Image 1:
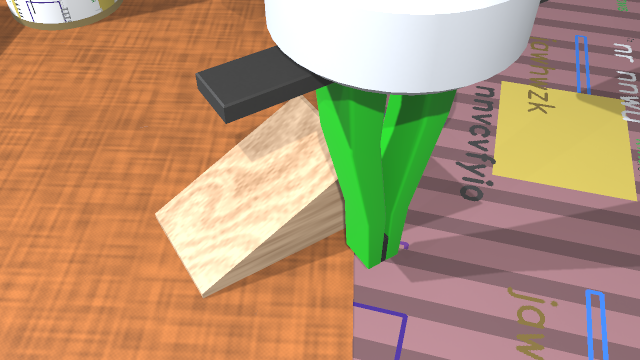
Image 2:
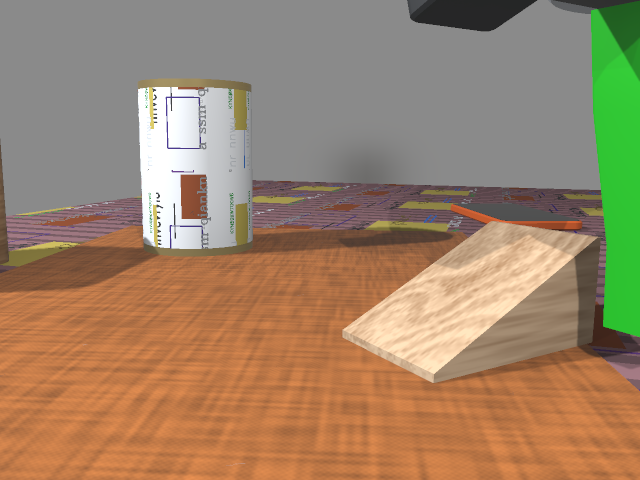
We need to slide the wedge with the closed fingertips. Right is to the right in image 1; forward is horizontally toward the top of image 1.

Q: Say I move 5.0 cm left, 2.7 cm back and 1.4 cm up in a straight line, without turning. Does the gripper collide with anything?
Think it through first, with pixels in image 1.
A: Path of the gripper's tip: (371, 247) to (242, 282)
Height above the table: 1.3 cm to 2.8 cm
Nothing is in the way.
Answer: No.
